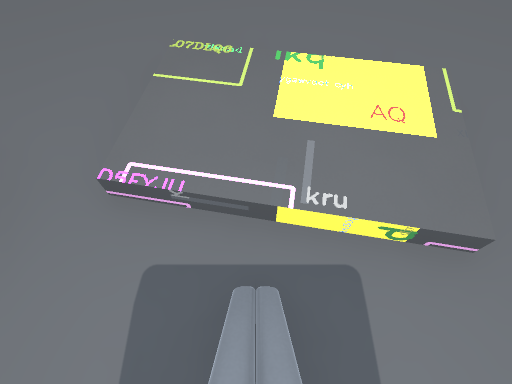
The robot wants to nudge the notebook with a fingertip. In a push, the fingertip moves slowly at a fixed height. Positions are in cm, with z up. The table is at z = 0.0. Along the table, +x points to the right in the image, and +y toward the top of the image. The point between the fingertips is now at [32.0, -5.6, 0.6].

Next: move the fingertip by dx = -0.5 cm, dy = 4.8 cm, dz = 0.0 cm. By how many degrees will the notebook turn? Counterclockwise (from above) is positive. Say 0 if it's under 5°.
-10

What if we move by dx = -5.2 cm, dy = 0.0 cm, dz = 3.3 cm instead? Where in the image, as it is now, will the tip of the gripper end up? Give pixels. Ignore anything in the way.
[1, 261]

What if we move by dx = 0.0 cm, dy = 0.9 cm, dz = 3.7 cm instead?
[255, 214]

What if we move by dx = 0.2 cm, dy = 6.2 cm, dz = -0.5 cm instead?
[260, 148]
